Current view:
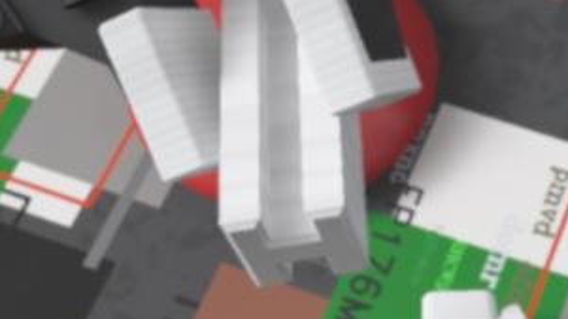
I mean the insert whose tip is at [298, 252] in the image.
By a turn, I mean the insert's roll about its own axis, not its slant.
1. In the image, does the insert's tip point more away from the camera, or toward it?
Toward

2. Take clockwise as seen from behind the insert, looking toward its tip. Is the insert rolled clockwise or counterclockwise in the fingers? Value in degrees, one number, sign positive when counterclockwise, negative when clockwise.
18

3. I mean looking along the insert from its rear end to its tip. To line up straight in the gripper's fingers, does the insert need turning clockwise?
Yes

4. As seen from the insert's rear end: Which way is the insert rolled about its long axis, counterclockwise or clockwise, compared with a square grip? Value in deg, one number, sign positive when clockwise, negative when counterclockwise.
-18
